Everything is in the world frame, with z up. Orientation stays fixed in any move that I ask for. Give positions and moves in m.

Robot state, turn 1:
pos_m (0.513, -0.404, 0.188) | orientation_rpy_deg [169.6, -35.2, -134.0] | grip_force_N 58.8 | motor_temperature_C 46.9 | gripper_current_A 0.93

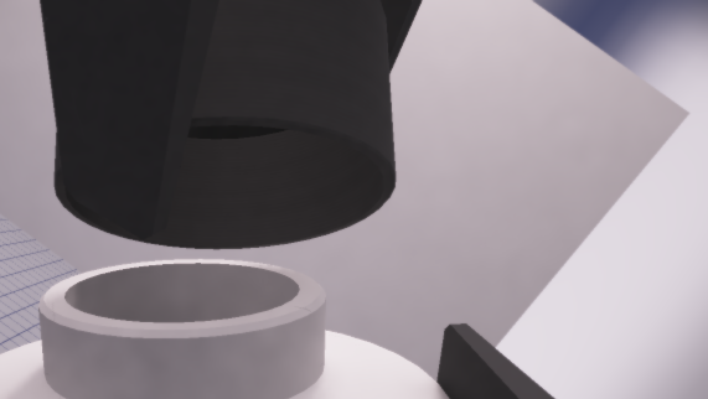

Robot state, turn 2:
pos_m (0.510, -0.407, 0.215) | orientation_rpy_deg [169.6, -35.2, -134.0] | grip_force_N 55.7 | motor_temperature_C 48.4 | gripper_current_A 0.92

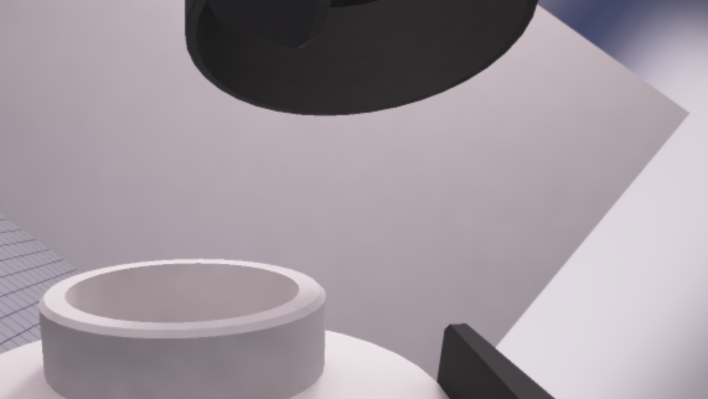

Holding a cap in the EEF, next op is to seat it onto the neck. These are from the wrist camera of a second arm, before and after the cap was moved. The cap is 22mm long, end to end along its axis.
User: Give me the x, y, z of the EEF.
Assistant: (0.510, -0.407, 0.215)
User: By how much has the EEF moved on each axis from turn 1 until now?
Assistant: (-0.003, -0.003, 0.027)
